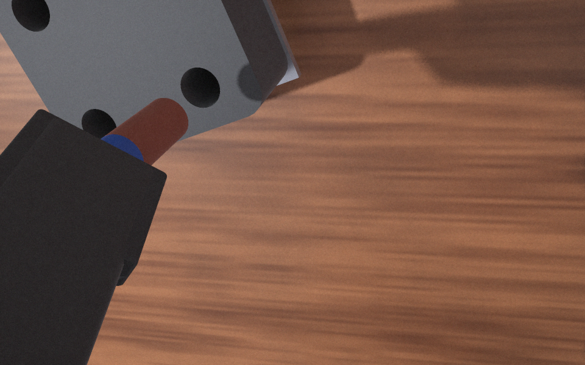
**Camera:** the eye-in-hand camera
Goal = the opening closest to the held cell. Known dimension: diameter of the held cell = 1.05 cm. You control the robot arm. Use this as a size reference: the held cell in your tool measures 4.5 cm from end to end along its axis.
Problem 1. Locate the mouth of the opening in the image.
[200, 88]
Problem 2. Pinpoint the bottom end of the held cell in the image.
[168, 118]
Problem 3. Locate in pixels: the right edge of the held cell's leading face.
[188, 120]
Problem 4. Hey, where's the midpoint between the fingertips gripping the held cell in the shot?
[81, 187]
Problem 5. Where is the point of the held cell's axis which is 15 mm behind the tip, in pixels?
[137, 143]
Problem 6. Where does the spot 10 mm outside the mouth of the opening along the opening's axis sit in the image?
[186, 99]
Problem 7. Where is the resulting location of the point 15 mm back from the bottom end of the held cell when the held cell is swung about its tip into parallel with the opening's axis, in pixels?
[139, 143]
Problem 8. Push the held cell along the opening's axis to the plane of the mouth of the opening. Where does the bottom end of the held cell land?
[202, 89]
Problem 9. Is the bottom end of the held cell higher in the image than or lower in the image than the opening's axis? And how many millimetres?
lower, 0.3 mm
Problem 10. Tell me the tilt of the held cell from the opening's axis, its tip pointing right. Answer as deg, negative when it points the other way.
2
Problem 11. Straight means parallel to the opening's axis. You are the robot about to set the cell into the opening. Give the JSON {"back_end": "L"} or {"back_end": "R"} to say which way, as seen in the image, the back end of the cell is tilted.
{"back_end": "L"}
